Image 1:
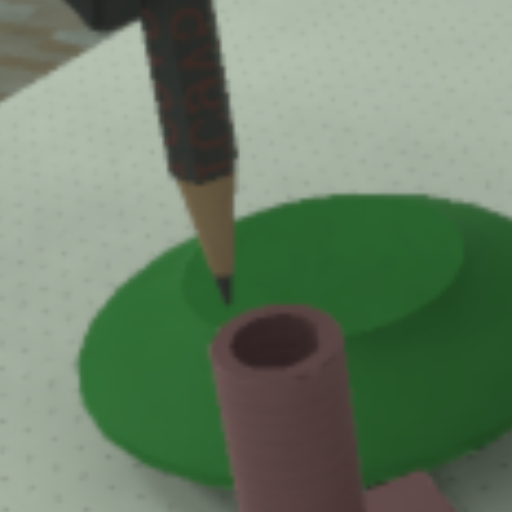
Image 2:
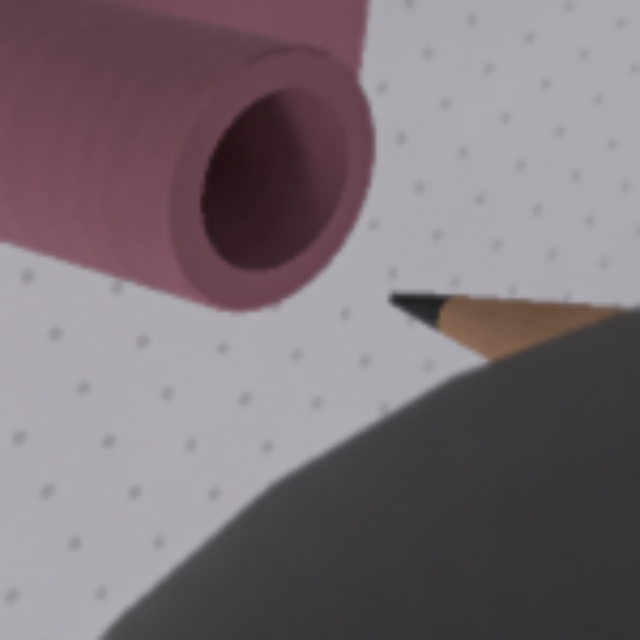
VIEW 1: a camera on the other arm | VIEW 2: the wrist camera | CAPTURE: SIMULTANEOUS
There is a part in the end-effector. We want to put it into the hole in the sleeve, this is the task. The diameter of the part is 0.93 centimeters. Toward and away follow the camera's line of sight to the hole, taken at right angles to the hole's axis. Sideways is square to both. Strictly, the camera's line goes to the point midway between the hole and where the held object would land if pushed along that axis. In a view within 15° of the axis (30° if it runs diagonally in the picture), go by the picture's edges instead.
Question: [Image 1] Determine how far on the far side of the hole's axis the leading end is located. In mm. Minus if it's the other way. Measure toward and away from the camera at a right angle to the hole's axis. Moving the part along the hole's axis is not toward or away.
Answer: -4
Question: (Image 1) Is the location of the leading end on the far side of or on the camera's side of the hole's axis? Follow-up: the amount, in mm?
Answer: Camera's side, 4 mm
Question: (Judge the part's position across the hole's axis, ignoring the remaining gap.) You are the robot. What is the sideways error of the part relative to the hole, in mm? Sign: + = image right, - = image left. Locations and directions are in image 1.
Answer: -6 mm
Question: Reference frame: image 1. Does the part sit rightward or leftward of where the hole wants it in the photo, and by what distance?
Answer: Leftward, 6 mm
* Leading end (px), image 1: (228, 303)
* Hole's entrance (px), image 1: (275, 341)
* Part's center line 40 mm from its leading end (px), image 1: (180, 31)
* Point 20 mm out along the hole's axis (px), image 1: (256, 219)
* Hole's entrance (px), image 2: (277, 179)
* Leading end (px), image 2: (393, 298)
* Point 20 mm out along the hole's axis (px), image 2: (501, 239)
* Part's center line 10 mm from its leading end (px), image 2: (507, 331)
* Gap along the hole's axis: 10 mm
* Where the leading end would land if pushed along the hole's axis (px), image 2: (287, 266)
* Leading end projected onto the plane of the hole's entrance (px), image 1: (238, 363)
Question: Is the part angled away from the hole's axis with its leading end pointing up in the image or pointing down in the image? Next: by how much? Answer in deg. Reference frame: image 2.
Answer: 0°
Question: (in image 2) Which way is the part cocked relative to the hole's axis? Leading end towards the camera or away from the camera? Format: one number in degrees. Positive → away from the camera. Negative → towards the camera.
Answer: 0
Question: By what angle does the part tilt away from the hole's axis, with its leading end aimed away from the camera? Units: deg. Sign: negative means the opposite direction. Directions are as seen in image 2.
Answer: 0
